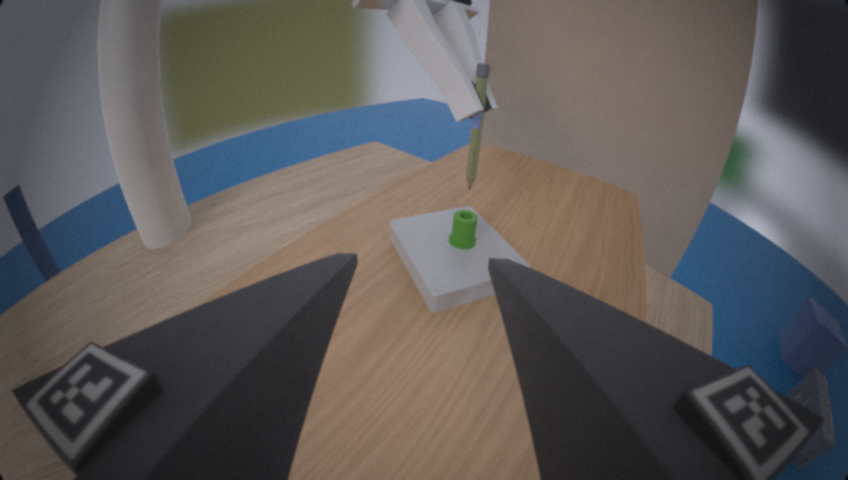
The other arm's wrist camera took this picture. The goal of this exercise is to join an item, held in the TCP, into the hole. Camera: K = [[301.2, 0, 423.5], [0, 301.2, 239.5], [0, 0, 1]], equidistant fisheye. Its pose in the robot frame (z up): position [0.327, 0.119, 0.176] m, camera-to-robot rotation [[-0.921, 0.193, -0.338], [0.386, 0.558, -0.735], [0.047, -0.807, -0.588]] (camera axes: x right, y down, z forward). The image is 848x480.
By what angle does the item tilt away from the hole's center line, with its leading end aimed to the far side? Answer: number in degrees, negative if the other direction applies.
0

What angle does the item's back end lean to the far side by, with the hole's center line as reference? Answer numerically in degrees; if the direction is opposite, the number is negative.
0

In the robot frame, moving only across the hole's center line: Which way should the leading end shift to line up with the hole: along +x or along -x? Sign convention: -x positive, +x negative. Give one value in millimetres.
0

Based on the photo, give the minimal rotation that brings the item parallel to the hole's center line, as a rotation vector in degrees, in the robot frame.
[0, 0, 0]

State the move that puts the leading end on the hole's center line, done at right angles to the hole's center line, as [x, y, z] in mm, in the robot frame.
[-0.2, 0.0, 0.0]

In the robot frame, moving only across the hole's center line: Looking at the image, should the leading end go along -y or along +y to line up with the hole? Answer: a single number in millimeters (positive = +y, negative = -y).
0
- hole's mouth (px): (465, 215)
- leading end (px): (469, 189)
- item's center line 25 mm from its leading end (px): (473, 160)
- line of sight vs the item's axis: 64°
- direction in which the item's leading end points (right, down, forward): [-0.04, 0.81, 0.59]
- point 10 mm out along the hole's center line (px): (467, 205)
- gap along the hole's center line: 25 mm
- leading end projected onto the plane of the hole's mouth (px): (465, 215)
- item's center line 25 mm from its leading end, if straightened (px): (473, 160)
